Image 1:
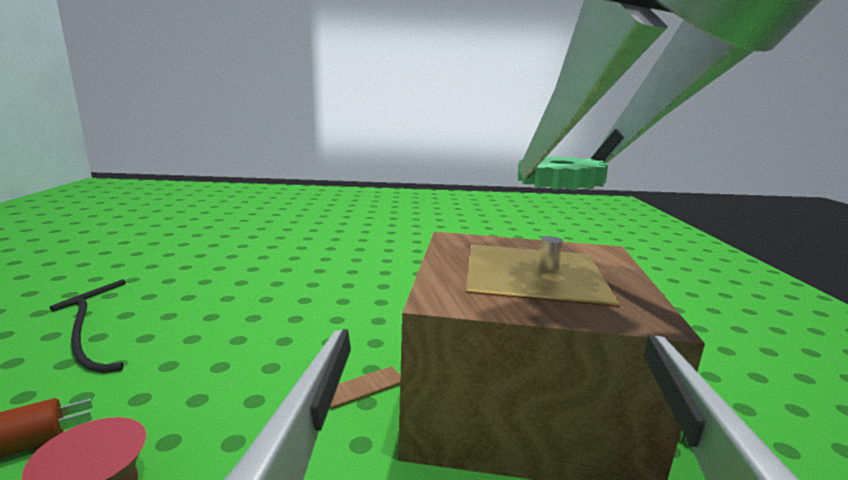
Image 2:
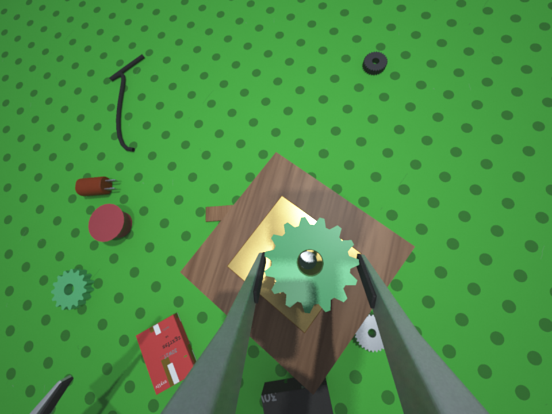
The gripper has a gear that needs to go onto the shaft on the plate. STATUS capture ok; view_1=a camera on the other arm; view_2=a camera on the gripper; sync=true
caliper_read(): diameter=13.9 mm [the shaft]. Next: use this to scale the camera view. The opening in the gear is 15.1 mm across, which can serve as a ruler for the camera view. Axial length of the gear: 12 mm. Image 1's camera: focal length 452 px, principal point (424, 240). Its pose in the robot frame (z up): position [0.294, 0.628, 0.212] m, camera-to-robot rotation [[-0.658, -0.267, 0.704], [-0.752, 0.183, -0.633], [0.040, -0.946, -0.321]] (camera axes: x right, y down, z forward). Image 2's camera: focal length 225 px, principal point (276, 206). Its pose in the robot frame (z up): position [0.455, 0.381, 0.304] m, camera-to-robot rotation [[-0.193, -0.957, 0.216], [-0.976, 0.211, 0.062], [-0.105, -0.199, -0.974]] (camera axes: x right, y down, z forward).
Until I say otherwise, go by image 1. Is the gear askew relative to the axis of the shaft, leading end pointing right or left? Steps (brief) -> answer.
Leading end at (560, 180)
10 mm back along its center line: (561, 165)
If it were straight, that would be at (562, 165)
The difference has a component of 0.7 px left
At about 1.67 px/mm, that's 0.7 / 1.67 = 0.4 mm
Its back end leans asin(0.4 / 10) = 2° that way, so its leading end points right
Answer: right
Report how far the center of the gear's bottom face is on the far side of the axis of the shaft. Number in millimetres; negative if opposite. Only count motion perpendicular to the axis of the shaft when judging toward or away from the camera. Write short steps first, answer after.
Leading end at (560, 180), shaft at (552, 239)
Gap along the axis ≈ 38.9 mm
Pushed straight on, it lands at (552, 239)
Its miss has a component of 0.0 px to the near side
Scale that way ≈ 0.45 px/mm
Offset = 0.0 / 0.45 = 0.0 mm
Answer: 0.0
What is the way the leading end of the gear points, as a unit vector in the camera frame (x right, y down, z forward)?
[0.00, 0.95, 0.32]
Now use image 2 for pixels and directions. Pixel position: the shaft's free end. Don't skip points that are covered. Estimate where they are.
(307, 260)
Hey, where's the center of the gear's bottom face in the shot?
(310, 262)
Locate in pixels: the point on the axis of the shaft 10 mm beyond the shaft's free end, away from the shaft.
(308, 260)
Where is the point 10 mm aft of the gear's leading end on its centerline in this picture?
(310, 262)
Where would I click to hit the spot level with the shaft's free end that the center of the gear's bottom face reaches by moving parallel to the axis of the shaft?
(307, 260)
